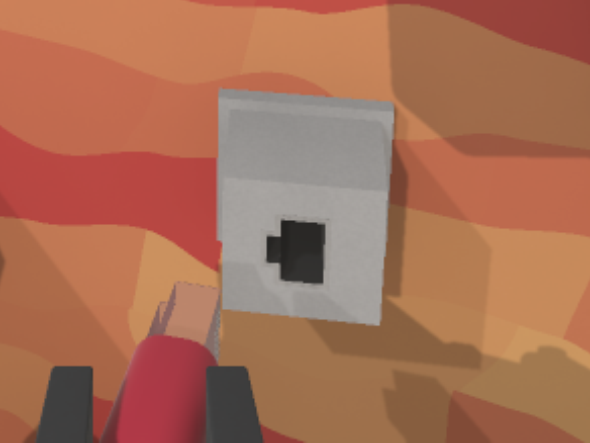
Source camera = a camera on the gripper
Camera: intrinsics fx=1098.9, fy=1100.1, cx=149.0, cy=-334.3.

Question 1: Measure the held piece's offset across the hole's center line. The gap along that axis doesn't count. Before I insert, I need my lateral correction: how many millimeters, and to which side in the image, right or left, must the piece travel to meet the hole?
15 mm, right
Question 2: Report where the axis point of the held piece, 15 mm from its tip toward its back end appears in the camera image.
[176, 392]
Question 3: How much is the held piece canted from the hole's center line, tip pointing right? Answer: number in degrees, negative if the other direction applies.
6
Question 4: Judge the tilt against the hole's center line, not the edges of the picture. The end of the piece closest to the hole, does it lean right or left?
It leans right.
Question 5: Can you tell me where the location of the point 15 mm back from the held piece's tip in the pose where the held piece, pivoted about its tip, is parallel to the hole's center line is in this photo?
[186, 420]
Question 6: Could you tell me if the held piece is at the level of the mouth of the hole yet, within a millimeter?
No
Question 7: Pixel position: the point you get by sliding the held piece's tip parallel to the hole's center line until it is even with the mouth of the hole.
[207, 233]
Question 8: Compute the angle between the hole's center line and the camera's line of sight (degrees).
44
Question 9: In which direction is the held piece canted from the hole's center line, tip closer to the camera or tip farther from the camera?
Farther
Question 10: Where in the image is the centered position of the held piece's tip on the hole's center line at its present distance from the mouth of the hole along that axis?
[301, 344]
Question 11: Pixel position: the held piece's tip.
[197, 323]
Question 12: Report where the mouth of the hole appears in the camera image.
[302, 252]
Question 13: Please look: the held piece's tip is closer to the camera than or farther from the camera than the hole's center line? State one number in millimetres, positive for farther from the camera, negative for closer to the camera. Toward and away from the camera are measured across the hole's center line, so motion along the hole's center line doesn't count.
-1
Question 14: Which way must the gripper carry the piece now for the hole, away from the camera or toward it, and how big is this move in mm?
Away from the camera, 1 mm.
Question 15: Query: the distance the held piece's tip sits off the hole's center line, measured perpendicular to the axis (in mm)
15
